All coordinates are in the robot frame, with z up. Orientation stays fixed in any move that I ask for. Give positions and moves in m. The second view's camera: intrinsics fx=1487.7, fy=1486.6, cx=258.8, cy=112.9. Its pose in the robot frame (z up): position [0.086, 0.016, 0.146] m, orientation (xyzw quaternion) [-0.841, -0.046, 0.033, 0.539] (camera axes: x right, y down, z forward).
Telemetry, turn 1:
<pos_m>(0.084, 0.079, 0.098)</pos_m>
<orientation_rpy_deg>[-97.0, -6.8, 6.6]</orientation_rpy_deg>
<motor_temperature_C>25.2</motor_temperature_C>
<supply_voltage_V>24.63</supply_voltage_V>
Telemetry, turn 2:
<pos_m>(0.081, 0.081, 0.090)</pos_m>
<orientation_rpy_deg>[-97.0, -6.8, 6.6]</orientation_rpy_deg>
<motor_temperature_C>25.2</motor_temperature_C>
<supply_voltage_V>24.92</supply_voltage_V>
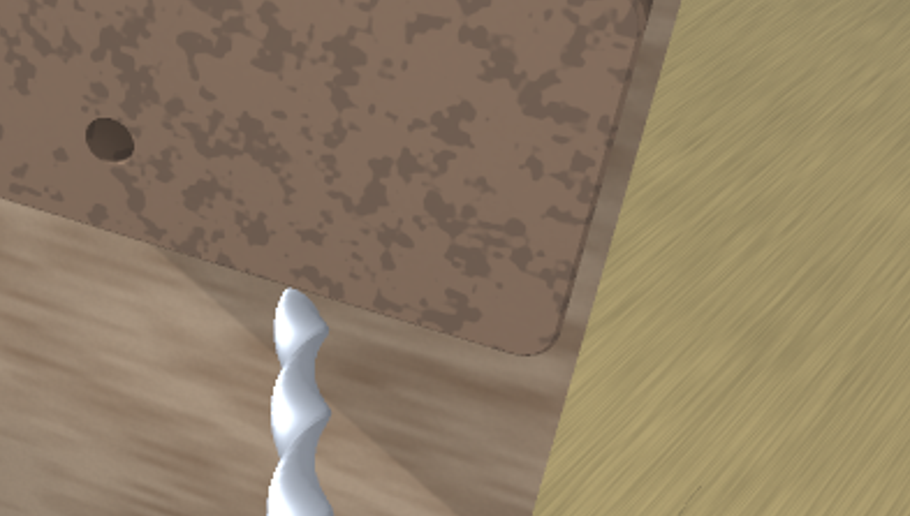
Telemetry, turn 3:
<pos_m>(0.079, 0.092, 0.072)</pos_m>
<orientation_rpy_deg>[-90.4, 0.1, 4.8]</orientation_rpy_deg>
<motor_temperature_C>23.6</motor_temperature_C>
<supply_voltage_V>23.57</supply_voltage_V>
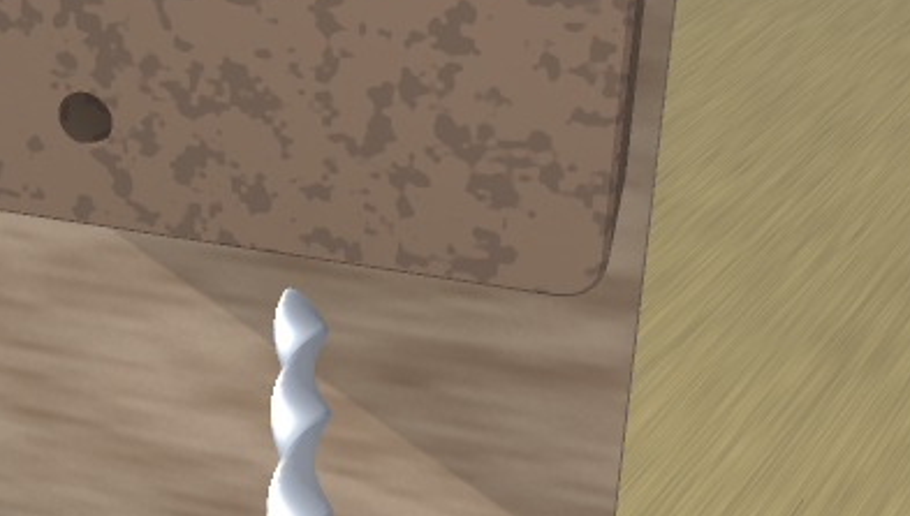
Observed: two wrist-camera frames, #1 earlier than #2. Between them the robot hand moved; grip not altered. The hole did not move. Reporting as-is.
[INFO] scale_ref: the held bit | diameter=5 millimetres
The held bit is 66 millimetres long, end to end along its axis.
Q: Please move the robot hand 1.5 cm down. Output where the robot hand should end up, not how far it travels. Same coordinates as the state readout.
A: (0.079, 0.092, 0.057)
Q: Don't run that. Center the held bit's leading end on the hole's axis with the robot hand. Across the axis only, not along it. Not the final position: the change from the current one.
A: (-0.024, 0.005, 0.012)
